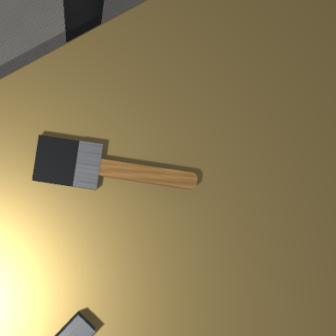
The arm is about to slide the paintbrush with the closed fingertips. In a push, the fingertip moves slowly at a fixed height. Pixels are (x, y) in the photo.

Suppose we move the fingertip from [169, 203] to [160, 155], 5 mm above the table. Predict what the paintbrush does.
It slides, and turns counterclockwise by about 20° (seen from above).
